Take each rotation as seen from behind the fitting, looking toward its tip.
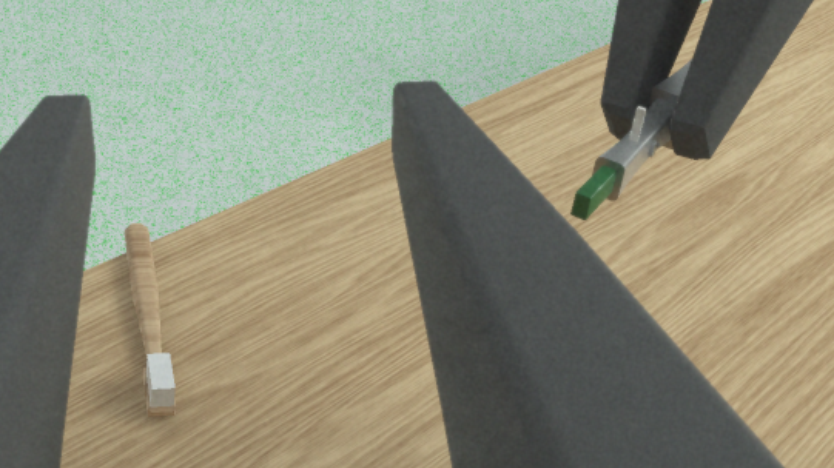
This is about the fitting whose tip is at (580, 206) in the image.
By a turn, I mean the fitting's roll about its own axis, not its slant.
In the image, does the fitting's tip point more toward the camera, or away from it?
Toward
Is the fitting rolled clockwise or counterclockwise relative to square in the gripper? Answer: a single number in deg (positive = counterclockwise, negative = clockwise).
7
